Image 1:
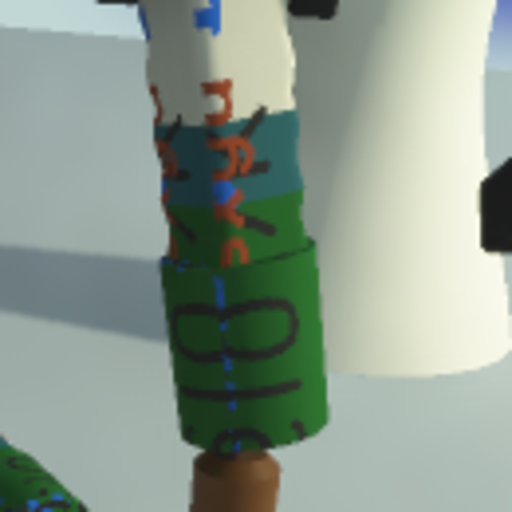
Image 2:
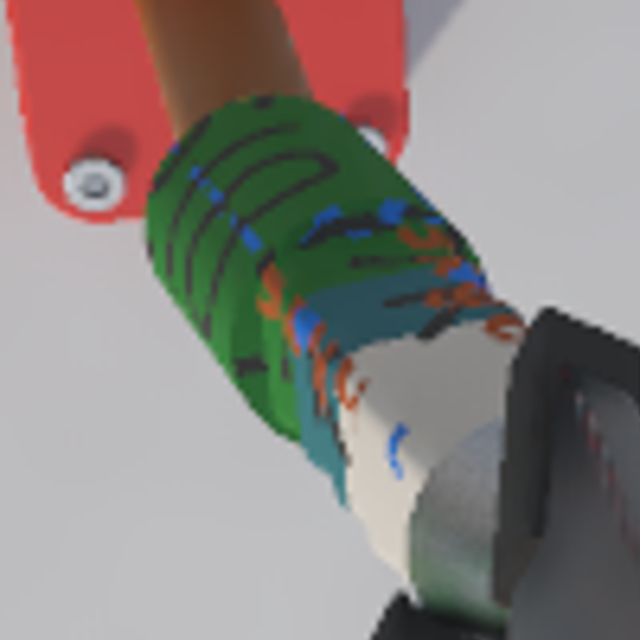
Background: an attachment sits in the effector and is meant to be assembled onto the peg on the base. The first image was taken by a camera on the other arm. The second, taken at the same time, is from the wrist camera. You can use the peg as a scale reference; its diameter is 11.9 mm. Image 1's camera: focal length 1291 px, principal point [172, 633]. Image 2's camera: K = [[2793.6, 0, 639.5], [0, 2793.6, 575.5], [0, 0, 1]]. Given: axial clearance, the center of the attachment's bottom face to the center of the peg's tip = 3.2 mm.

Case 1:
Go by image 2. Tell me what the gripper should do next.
Tilt the attachment's back end 10 degrees left and 6 degrees to the far side, pivoting on its leading end. Move the attachment 0.09 cm right and 0.17 cm to the near side. Then push it straight on.

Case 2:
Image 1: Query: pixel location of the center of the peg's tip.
[238, 450]

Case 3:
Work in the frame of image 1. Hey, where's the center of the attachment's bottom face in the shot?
[254, 427]

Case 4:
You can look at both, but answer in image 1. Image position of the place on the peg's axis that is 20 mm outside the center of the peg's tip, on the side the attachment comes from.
[253, 303]

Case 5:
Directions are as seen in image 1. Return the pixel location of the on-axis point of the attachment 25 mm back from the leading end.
[235, 235]

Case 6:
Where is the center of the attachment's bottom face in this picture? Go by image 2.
[265, 213]

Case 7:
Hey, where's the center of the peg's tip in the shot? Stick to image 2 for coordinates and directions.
[263, 172]

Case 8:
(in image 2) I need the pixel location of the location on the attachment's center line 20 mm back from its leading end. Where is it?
[348, 312]

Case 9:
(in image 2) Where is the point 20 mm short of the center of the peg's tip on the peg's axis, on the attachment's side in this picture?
[308, 306]

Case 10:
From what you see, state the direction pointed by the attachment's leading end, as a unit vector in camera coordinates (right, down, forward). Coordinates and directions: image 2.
[-0.41, -0.46, 0.79]

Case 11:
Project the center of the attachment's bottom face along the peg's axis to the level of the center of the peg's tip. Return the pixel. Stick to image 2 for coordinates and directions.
[259, 193]

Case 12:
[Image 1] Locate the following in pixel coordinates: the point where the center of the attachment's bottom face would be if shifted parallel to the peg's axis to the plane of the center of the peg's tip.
[252, 450]

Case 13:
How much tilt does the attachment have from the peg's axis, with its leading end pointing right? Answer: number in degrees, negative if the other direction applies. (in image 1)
11

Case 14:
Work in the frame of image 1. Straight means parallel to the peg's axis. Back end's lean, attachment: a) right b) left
b
